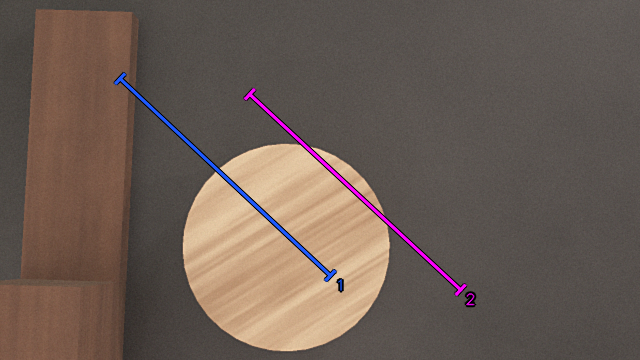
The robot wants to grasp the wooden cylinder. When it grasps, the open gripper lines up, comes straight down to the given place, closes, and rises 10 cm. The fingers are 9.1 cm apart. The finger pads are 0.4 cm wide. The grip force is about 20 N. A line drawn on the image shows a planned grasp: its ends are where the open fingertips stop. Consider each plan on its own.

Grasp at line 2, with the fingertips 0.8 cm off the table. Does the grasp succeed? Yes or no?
No

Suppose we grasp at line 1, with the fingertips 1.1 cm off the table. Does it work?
No.
